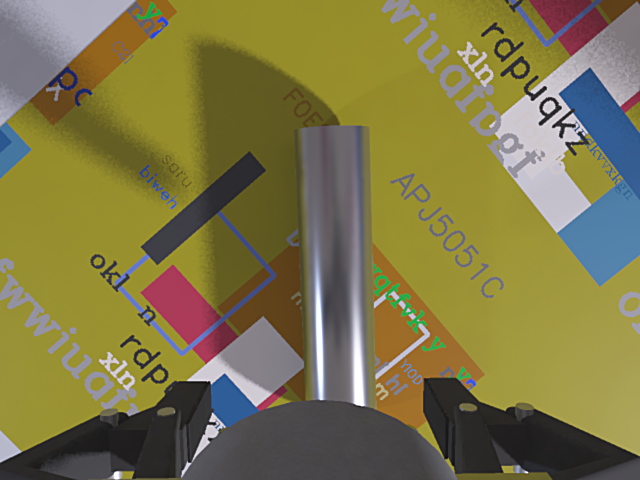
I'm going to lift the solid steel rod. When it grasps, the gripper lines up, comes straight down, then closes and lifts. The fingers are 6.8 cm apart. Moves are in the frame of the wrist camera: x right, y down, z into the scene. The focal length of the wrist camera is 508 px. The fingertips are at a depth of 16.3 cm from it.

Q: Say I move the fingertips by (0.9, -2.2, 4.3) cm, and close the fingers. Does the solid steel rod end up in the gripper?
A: Yes.

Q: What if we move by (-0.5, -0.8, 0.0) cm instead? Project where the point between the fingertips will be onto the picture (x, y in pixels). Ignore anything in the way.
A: (301, 370)

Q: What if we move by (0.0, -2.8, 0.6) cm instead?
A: (317, 307)

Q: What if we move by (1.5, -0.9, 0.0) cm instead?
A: (363, 368)

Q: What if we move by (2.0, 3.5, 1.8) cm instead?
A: (372, 478)
